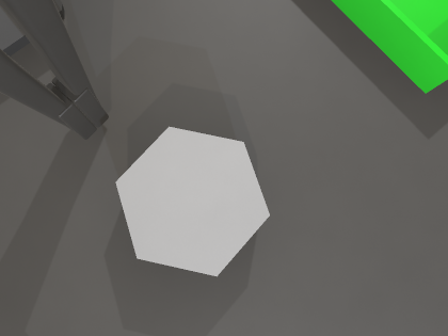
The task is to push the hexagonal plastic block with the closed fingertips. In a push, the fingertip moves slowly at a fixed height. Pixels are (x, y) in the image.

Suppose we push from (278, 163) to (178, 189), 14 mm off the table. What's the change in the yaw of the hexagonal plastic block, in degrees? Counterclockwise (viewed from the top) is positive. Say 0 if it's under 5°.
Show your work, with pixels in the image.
In the image, it goes mostly left.
The center of mass is at (192, 201).
The push's line passes above the center of mass.
Pushing left, above the center of mass, turns it counterclockwise.
Answer: 29
